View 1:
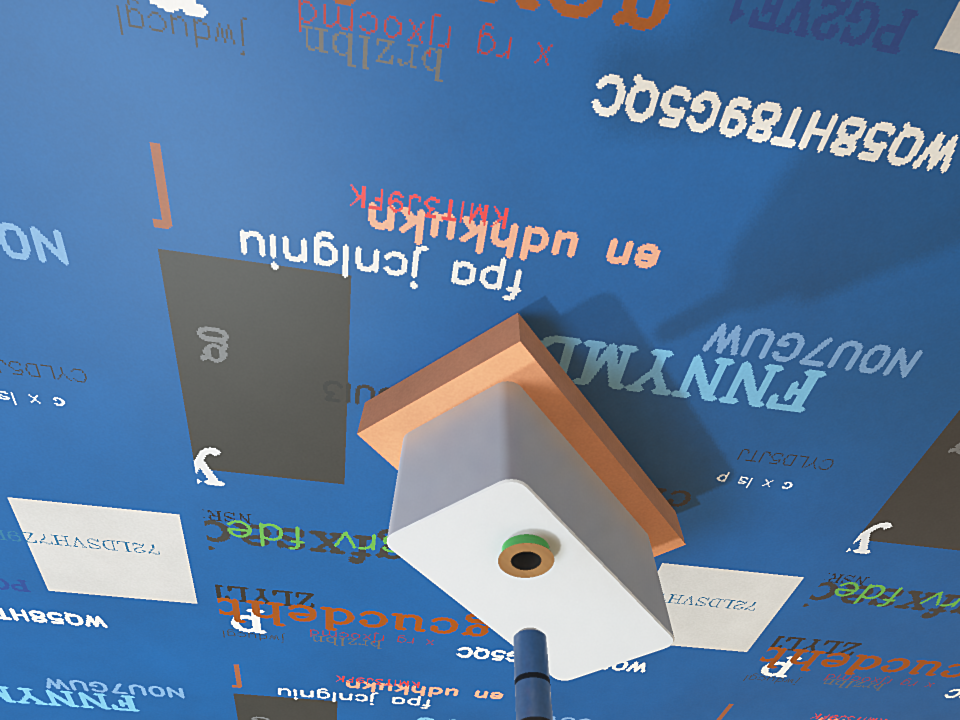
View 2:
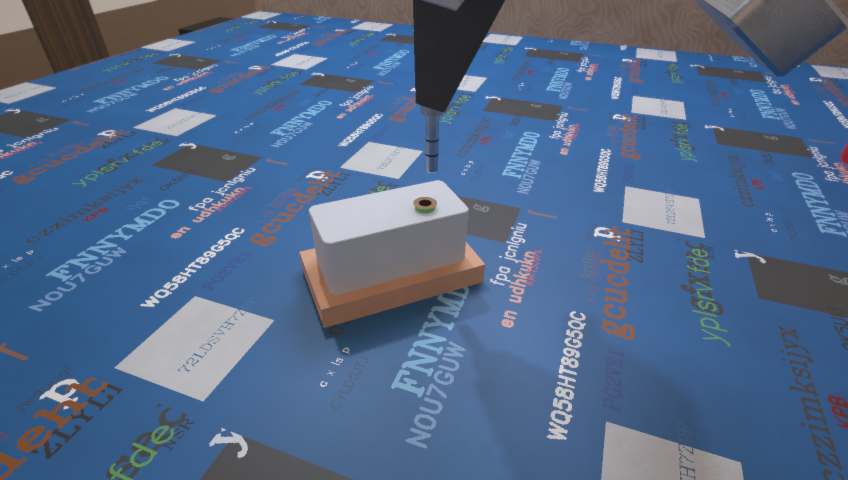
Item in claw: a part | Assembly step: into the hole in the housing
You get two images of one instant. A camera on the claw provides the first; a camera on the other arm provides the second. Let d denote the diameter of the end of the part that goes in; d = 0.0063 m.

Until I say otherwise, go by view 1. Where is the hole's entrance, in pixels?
[526, 560]
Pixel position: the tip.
[529, 633]
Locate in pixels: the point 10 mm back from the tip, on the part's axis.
[532, 686]
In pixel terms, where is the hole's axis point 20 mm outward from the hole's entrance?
[531, 648]
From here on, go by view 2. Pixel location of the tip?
[431, 171]
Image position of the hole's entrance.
[425, 203]
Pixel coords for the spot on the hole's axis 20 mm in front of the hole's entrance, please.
[425, 168]
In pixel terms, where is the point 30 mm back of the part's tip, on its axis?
[432, 112]
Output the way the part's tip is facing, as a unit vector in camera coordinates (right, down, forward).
[-0.01, 0.80, 0.60]
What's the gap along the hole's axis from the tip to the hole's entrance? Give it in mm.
18.6 mm
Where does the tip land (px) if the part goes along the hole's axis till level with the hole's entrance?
[430, 203]
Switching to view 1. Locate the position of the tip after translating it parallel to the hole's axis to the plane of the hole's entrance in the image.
[525, 552]
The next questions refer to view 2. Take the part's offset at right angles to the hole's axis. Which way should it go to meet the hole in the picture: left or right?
Left
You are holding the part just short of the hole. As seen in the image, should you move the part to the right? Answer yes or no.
No
